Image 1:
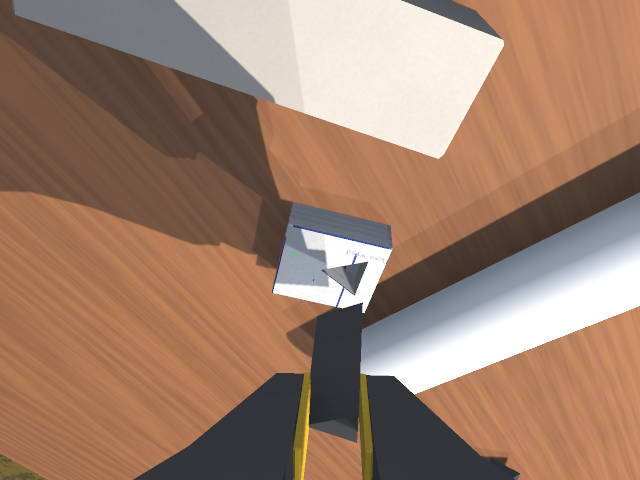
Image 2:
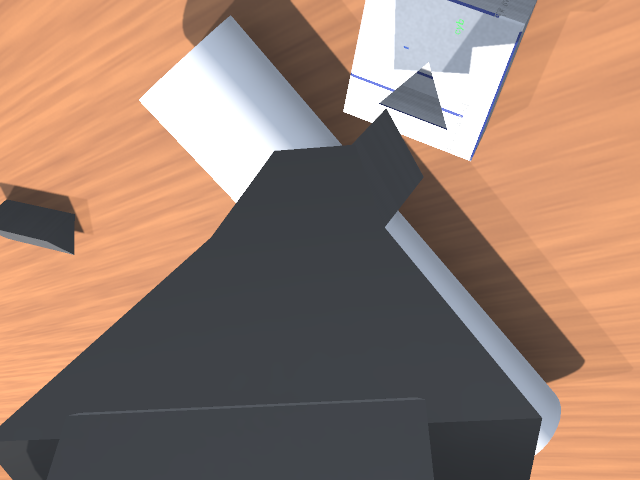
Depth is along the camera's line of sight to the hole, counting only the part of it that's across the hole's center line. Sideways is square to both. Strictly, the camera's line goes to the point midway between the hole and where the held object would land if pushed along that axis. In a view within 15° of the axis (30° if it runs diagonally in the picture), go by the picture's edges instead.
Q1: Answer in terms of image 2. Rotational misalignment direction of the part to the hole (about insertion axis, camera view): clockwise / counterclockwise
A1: counterclockwise
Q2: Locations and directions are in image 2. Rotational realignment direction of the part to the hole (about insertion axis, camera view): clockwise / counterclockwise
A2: clockwise
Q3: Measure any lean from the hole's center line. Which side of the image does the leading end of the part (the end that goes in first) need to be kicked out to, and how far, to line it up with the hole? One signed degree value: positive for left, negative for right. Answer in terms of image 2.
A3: 7°
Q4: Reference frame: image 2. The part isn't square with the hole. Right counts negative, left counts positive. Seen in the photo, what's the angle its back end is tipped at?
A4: 7°
